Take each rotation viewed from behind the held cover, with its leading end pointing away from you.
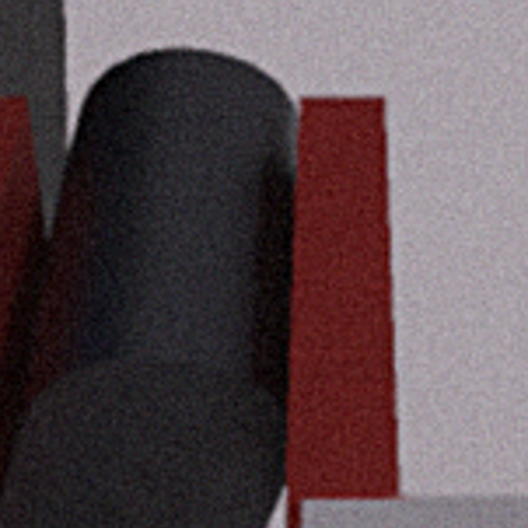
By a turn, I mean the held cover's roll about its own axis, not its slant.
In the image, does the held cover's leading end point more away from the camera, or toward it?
Away
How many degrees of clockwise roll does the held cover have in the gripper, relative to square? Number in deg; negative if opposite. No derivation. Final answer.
+17
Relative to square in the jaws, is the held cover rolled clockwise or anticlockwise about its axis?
Clockwise
